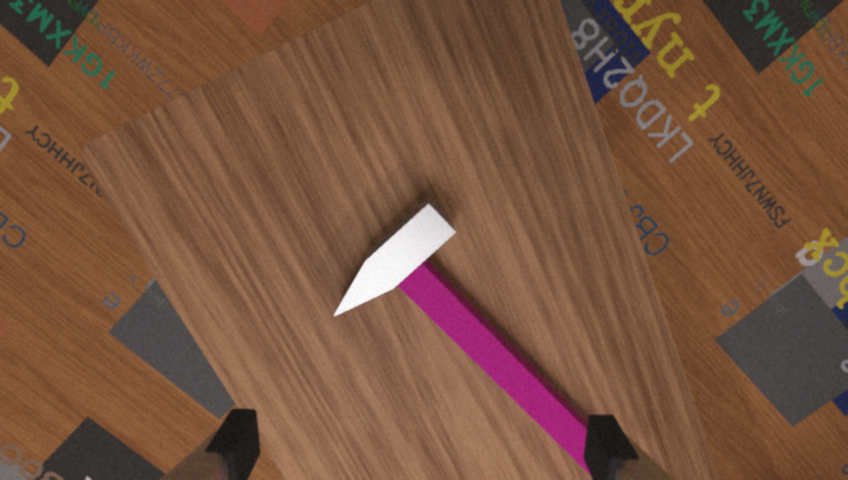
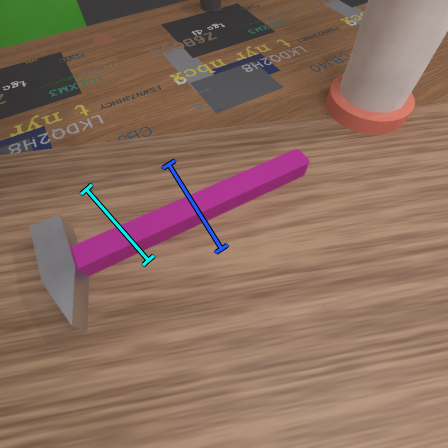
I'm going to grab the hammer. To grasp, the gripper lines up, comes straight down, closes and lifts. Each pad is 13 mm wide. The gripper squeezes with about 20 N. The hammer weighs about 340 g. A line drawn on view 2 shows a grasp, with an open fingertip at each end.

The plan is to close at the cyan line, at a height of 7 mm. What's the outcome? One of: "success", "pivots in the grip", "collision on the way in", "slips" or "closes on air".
success
